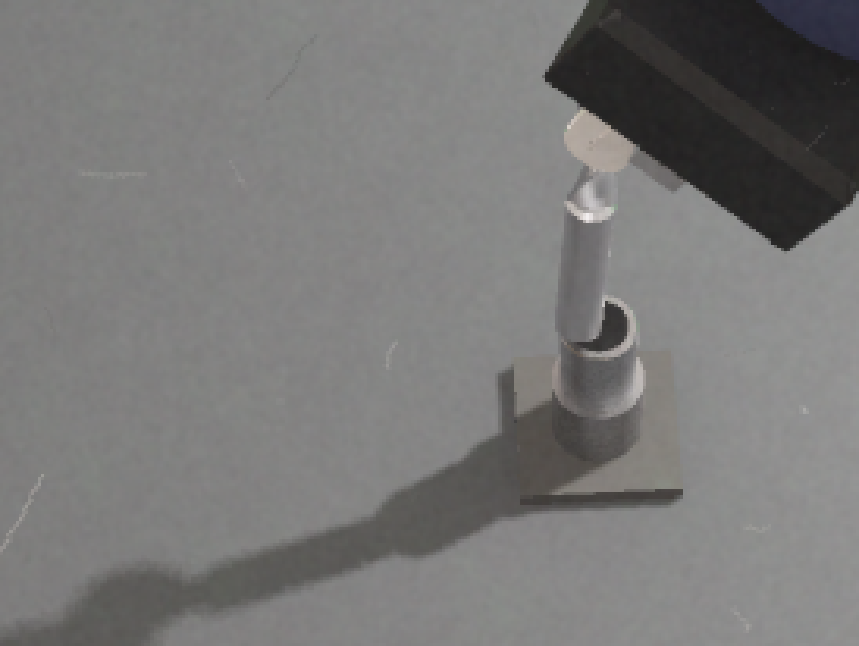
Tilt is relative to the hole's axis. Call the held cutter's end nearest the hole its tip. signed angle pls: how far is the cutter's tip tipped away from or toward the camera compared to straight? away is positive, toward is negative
-12°

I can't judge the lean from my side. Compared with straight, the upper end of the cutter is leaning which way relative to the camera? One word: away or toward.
away

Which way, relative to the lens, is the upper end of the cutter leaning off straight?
Away from the lens

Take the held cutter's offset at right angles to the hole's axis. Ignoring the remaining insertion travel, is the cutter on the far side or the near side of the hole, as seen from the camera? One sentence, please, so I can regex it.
It is on the near side.

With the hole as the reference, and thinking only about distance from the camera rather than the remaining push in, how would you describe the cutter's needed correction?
Further from the camera

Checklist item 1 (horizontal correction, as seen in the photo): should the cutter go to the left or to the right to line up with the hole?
Right

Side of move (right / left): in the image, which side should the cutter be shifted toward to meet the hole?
Right

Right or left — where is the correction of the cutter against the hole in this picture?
Right

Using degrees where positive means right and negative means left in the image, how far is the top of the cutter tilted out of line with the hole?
4°

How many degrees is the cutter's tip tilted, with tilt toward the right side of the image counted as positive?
-4°

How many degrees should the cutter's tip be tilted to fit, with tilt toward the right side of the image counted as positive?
4°
